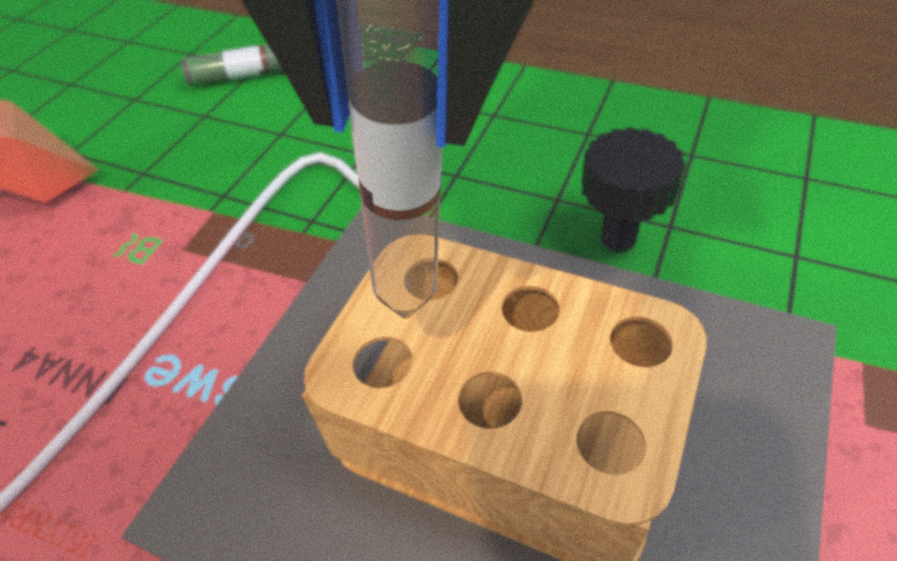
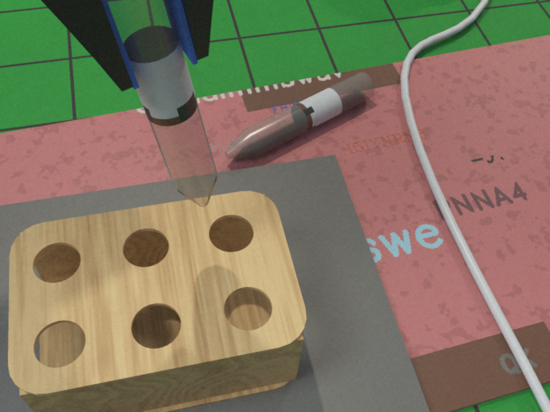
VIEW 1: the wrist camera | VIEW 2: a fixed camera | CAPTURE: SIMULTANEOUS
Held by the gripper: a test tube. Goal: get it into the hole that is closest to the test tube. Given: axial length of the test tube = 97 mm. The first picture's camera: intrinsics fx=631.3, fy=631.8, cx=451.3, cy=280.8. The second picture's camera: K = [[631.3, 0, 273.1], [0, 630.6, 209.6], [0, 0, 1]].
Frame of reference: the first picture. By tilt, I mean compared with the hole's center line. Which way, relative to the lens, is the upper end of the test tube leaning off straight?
Toward the lens
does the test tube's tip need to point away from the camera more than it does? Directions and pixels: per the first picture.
no
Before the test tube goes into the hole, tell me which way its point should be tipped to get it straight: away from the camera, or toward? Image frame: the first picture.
Toward
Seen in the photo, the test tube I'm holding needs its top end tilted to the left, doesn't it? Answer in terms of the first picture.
Yes
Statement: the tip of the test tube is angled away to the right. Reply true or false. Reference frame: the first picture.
false
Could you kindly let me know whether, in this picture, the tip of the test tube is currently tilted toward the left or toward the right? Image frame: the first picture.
The tip is tilted toward the left.
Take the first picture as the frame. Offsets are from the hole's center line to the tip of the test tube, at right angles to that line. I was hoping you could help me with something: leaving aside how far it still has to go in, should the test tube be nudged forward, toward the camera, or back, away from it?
back
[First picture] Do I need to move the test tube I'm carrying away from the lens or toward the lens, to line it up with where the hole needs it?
I need to move it away from the lens.
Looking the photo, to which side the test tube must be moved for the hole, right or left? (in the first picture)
Left
